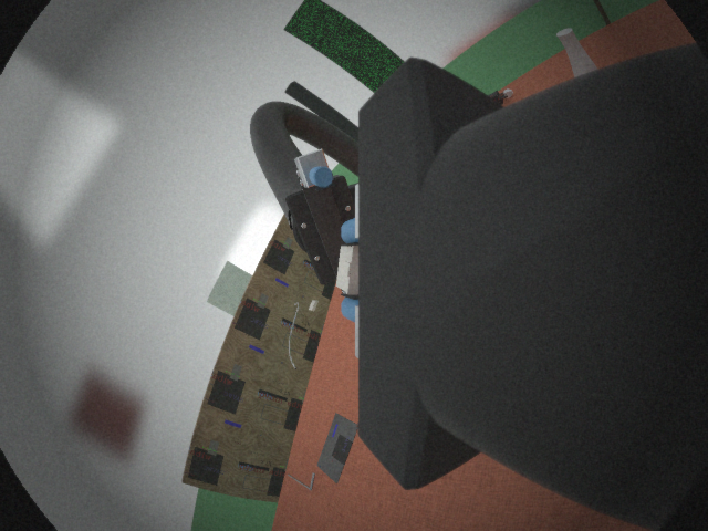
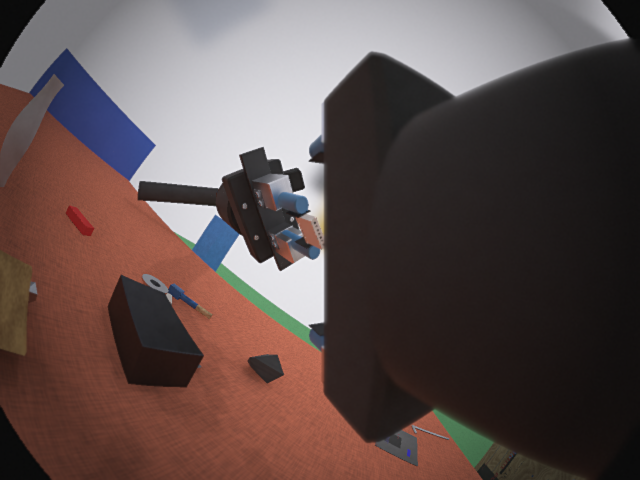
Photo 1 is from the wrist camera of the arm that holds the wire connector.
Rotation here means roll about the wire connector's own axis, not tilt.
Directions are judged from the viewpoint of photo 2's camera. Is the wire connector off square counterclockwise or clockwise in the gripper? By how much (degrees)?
Counterclockwise, 6°
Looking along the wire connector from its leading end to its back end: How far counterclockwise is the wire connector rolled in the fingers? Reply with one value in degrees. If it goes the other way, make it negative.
6
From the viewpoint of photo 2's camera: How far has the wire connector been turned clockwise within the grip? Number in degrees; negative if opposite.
-6
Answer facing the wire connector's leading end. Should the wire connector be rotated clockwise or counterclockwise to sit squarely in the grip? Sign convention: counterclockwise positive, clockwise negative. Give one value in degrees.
-6
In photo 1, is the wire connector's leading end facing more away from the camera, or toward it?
Away
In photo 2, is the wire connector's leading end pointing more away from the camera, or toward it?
Toward
